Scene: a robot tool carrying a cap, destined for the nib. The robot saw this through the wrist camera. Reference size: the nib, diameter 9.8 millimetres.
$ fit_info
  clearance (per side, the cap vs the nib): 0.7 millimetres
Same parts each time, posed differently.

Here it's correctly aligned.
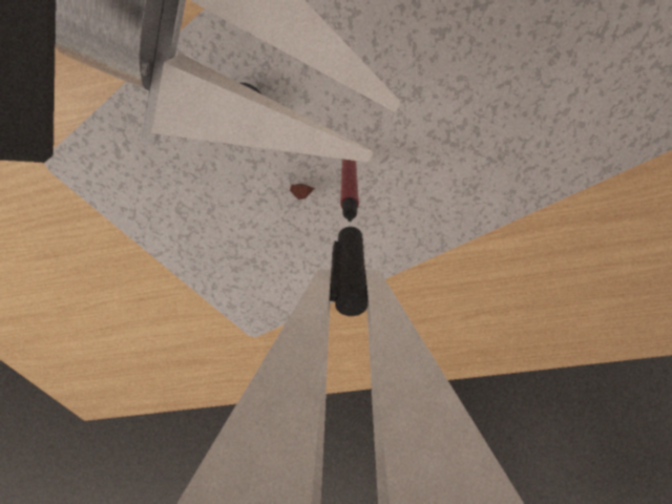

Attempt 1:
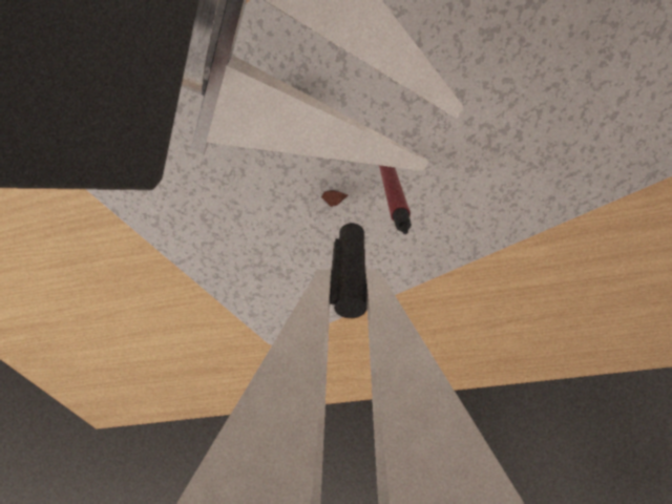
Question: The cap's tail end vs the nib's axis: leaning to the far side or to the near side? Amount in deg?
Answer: Far side, 5°

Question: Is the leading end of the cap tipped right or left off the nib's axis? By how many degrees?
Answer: Right, 2°

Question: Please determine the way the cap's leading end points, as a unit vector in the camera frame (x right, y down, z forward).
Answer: [0.02, -0.66, 0.75]

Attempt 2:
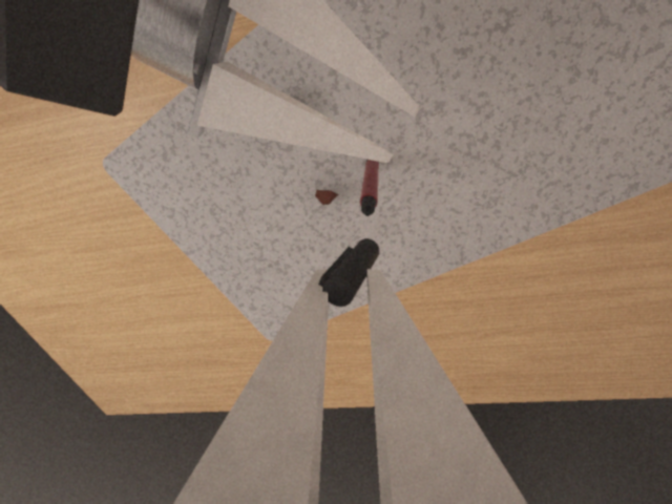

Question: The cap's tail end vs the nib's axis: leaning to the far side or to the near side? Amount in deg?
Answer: Near side, 10°

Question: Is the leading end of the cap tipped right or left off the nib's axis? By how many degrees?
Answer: Right, 12°

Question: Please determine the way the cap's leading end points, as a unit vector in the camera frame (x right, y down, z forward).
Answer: [0.29, -0.35, 0.89]

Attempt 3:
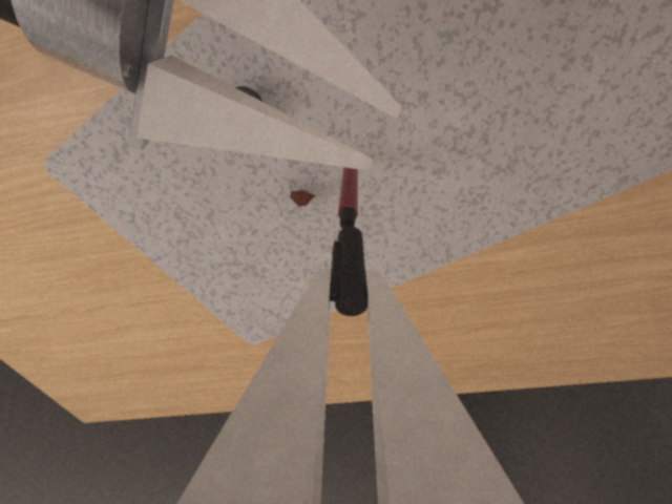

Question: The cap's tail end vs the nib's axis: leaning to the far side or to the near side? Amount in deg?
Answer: Far side, 1°

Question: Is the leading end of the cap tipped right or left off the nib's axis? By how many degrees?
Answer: Left, 2°

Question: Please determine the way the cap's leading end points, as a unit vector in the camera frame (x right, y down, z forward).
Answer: [0.00, -0.59, 0.81]
